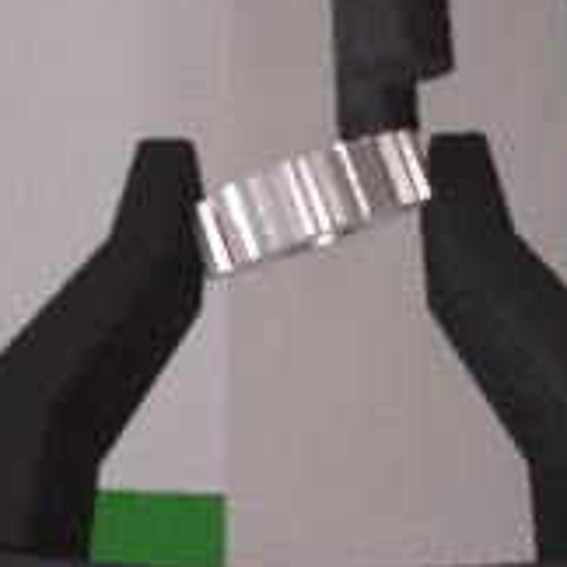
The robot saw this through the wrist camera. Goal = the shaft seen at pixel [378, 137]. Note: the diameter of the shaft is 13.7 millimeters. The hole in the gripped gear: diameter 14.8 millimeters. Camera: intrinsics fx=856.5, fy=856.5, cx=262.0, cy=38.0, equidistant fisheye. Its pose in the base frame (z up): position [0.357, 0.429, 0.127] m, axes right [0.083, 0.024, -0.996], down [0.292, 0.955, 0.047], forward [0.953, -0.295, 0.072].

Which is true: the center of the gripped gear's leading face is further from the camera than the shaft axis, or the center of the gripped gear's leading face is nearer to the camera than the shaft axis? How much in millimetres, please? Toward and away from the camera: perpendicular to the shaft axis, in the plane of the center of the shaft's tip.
Unclear from this view: somewhere between 11 mm nearer and 2 mm further. A closer look or another angle would help.

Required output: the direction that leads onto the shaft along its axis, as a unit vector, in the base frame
[0.00, -1.00, 0.00]

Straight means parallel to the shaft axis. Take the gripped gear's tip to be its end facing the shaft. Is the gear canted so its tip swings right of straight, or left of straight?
Left

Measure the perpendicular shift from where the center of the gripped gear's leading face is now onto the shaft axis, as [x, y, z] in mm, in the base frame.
[8.9, 0.0, -12.5]
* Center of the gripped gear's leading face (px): (302, 177)
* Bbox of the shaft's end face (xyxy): [337, 129, 420, 144]
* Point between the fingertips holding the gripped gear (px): (313, 184)
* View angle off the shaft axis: 79.8°
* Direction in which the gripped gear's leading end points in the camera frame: [-0.33, -0.89, 0.31]
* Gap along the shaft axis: 7 mm
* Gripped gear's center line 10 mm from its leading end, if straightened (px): (304, 242)
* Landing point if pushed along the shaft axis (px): (300, 130)
